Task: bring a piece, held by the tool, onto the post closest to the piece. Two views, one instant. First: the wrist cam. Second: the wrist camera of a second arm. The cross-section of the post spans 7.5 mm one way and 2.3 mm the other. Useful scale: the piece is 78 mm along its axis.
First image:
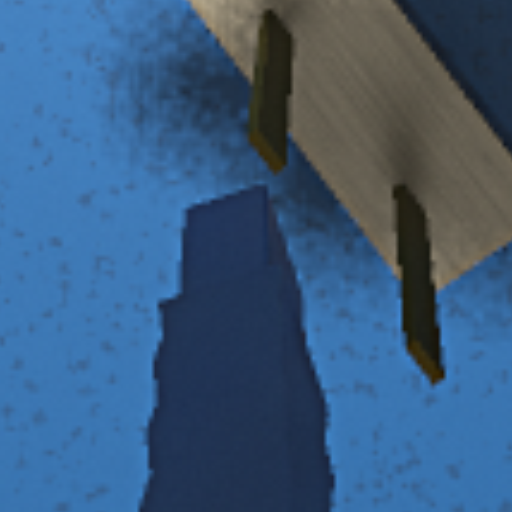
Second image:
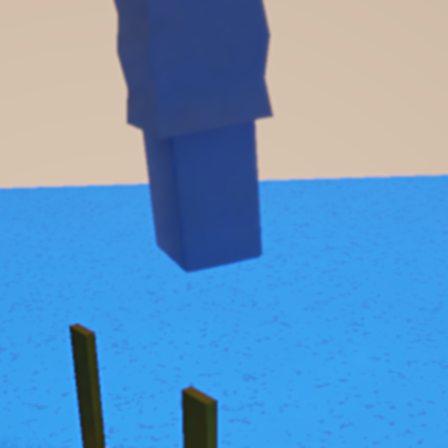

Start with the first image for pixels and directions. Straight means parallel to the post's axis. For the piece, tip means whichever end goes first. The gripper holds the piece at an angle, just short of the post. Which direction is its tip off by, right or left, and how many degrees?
Left, 4.5 degrees
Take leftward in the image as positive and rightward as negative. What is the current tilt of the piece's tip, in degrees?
4.5°
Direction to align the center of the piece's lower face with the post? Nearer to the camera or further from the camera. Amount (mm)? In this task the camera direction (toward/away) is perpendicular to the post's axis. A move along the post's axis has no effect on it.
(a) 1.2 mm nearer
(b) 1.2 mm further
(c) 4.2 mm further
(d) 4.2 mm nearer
b
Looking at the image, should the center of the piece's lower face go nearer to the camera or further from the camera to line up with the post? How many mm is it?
1.2 mm further
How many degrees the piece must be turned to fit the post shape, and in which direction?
19.4° counterclockwise
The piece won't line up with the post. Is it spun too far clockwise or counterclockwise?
It's spun 19.4° too far clockwise.
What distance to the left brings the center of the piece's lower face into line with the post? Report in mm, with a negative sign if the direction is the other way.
-1.8
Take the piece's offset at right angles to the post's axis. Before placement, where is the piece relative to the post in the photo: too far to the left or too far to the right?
It's too far to the left.
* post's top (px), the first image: [265, 151]
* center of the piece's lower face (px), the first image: [243, 252]
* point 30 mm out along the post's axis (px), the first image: [252, 288]
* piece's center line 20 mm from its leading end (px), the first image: [243, 365]
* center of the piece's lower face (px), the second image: [206, 251]
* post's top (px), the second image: [198, 394]
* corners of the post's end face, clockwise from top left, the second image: [180, 389], [191, 385], [217, 400], [206, 404]
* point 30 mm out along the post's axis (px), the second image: [195, 217]
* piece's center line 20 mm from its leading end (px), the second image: [194, 110]
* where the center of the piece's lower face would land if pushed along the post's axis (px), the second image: [208, 398]
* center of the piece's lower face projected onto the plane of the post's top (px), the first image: [255, 142]
